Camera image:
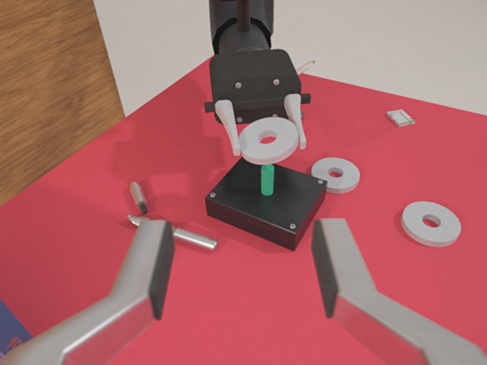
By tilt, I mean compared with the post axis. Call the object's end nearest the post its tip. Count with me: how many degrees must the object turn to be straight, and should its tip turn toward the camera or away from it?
6 degrees, toward the camera.

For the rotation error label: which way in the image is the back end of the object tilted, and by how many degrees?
Left, 12°
